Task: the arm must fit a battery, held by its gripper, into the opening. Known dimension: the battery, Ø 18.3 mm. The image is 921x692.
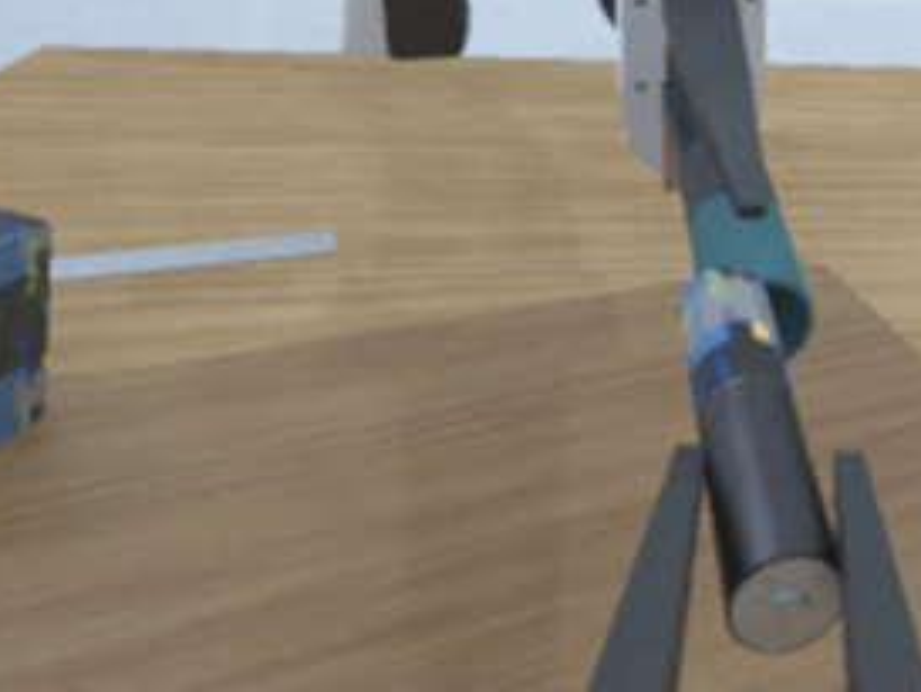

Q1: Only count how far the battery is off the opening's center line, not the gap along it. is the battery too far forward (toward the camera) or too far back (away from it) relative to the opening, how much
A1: too far forward, 13 mm
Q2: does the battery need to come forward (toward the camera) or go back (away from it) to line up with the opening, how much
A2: back, 13 mm
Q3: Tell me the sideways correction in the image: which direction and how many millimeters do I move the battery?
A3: Right, 7 mm
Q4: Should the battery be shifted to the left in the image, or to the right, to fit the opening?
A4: It should be shifted to the right.
